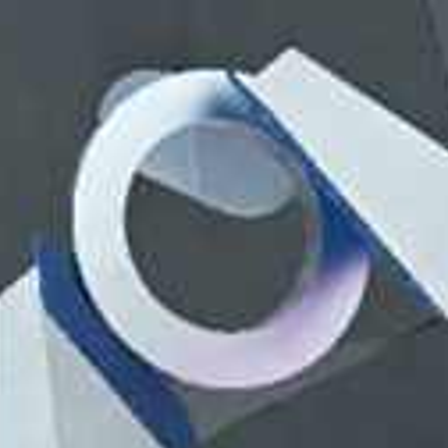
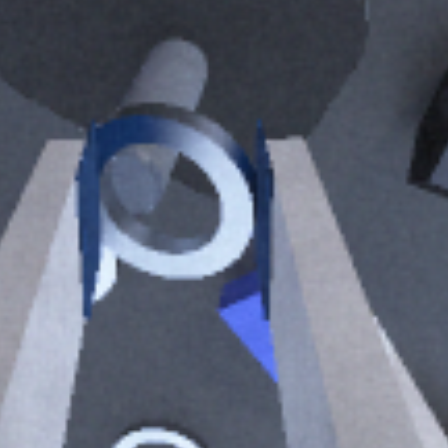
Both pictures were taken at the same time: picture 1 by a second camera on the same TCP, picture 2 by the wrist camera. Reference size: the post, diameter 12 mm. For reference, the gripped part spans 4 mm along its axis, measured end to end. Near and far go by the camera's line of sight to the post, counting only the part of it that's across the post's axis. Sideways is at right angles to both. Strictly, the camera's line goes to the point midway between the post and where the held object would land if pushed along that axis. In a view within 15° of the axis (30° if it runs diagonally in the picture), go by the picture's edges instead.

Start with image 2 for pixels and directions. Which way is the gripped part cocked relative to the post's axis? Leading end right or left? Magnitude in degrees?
8° right

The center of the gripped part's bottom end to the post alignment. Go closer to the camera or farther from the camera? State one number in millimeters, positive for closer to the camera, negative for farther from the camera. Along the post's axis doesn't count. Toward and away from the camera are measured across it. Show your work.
Image 2: leading end at (170, 185), post at (121, 186)
Image 1: leading end at (210, 228), post at (248, 149)
Let g be the gap along the axis, d the offset away from image 2's camera, and s the offset to the right in image 2
s ≈ 6.3 mm
In image 2 it looks -2.9 mm out along the axis: 0.5 g + 0.86 d - 0.04 s = -2.9
In image 1 it looks -1.7 mm out along the axis: 0.25 g - 0.55 d - 0.79 s = -1.7
Solving: g = 2.8 mm, d = -4.7 mm
Answer: -4.7

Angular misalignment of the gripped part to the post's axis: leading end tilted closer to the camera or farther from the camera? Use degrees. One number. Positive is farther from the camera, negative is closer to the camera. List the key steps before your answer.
If it were straight, the gripped part would be seen about 29° from end-on
It's seen about 39° from end-on
Its rear end leans 39 - 29 = 10° farther from the camera, so its leading end points closer to the camera
Answer: -10

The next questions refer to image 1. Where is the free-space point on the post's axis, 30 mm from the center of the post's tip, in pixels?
(351, 178)

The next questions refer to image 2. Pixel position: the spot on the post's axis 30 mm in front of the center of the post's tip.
(67, 301)

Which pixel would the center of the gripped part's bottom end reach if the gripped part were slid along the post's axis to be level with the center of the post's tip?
(173, 176)

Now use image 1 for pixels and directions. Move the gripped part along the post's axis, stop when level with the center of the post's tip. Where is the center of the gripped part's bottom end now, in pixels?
(202, 224)
